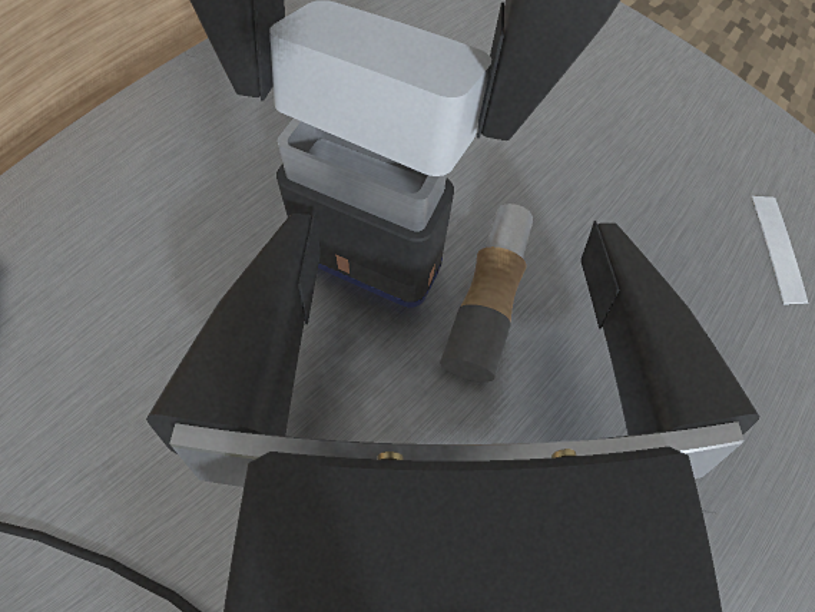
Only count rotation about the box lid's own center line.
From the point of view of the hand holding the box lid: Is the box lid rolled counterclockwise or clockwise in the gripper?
clockwise
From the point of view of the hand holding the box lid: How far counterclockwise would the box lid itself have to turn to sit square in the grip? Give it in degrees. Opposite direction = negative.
18
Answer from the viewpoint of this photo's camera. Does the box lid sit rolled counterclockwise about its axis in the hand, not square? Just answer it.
no
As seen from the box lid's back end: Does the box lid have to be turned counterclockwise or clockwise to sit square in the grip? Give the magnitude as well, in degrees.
counterclockwise, 18°
